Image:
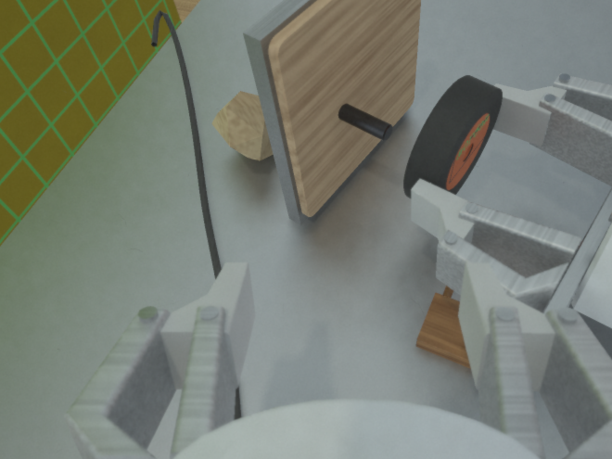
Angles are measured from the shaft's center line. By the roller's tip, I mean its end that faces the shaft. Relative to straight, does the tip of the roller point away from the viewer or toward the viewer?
toward
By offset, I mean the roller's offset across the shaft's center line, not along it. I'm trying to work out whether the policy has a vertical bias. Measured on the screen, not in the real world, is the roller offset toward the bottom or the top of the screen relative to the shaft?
Top
